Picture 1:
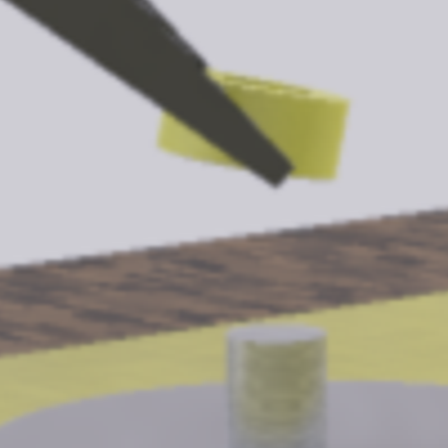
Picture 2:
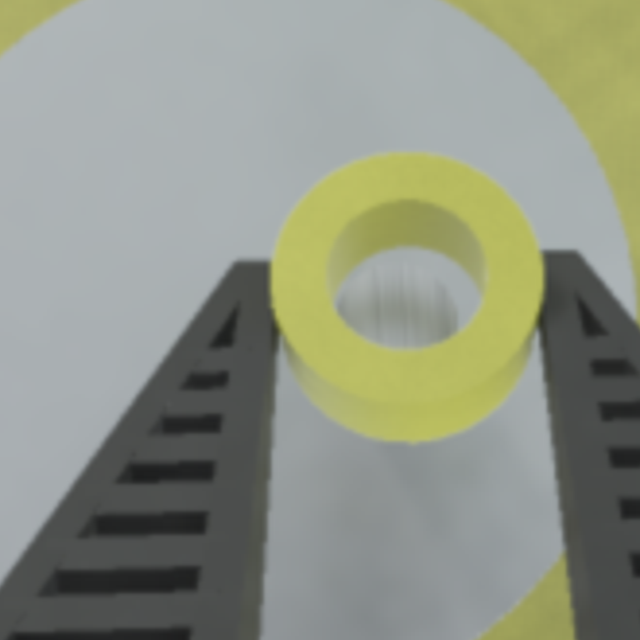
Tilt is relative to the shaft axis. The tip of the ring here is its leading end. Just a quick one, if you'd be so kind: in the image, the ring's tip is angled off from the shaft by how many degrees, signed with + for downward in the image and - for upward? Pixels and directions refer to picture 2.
+11°

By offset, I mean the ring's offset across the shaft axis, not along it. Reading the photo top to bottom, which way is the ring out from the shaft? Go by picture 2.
Toward the bottom

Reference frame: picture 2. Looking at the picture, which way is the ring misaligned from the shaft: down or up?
Down

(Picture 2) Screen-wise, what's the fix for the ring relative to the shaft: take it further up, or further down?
Take it further up on the screen.

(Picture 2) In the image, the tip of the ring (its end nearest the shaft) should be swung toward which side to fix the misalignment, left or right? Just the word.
left

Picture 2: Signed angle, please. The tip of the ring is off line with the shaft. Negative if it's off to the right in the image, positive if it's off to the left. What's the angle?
-3°
